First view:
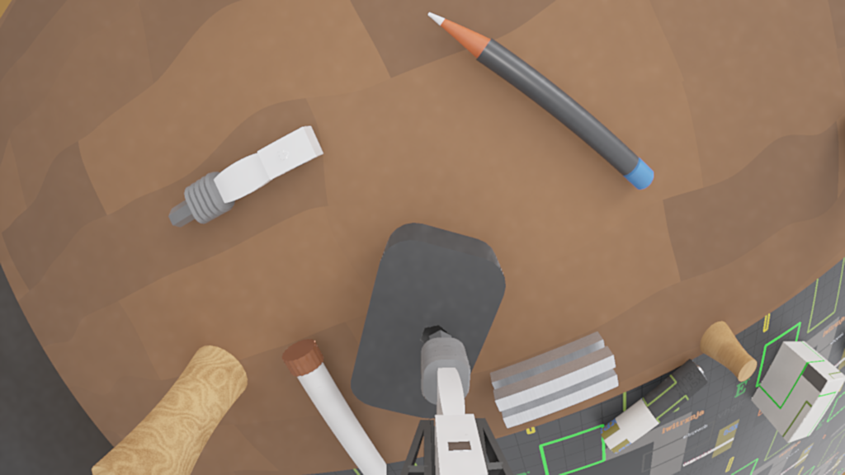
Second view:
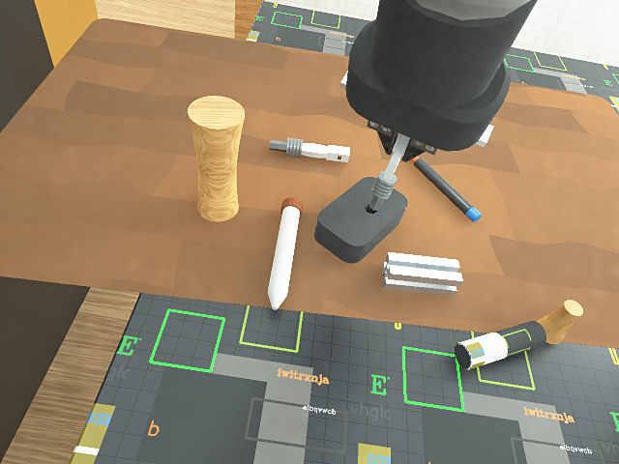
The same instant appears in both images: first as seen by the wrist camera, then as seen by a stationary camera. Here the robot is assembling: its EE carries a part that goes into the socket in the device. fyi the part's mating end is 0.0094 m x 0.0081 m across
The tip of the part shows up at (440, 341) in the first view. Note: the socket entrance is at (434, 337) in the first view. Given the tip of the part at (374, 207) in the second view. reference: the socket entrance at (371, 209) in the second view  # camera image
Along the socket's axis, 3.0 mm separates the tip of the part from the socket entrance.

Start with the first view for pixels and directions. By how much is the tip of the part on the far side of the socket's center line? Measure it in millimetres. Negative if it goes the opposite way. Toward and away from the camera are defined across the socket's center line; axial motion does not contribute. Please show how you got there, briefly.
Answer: The first view: tip at (440, 341), socket at (434, 337)
The second view: tip at (374, 207), socket at (371, 209)
Let g be the gap along the axis, d the offset away from the first view's camera, and s the offset to the right in the first view
s ≈ 2.0 mm
In the first view it looks 1.6 mm out along the axis: 0.55 g + 0.84 d - 0.01 s = 1.6
In the second view it looks 2.1 mm out along the axis: 0.73 g - 0.68 d - 0.06 s = 2.1
Solving: g = 3.0 mm, d = 0.0 mm
=> 0.0
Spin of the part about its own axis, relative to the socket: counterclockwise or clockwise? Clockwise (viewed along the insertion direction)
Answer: Counterclockwise
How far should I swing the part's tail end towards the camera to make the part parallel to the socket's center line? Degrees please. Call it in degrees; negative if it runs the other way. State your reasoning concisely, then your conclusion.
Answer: If it were straight, the part would be seen about 34° from end-on
It's seen about 25° from end-on
Its tail end leans 34 - 25 = 9° towards the camera, so its tip points away from the camera
=> -9
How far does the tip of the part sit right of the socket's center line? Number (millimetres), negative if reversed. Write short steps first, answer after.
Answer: Tip at (440, 341), socket at (434, 337)
Gap along the axis ≈ 3.0 mm
Pushed straight in, it lands at (439, 336)
Its miss has a component of 5.3 px right
Scale that way ≈ 2.64 px/mm
Offset = 5.3 / 2.64 = 2.0 mm
=> 2.0
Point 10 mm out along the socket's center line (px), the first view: (434, 352)
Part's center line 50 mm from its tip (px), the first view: (451, 421)
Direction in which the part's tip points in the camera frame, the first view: [-0.01, -0.15, 0.99]
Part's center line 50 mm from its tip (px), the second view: (396, 155)
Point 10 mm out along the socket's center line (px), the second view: (374, 200)
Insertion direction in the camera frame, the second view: [-0.14, 0.66, 0.74]
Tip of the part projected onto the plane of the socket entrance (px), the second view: (373, 209)
